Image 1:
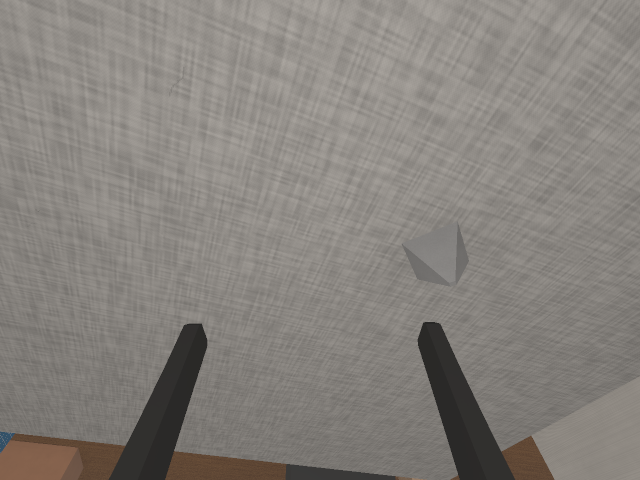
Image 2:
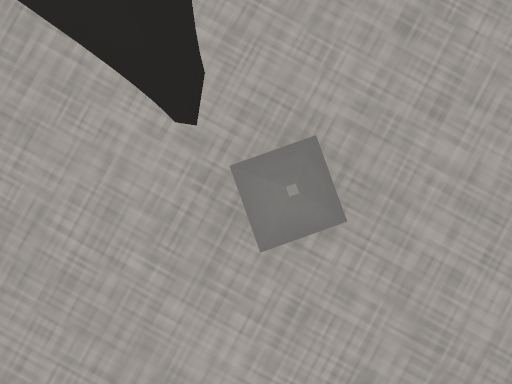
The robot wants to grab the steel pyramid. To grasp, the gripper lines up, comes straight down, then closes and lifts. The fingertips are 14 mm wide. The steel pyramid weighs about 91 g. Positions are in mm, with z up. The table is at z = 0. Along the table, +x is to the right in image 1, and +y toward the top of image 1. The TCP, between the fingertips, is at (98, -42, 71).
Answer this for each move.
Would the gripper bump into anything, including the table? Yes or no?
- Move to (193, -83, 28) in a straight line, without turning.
No
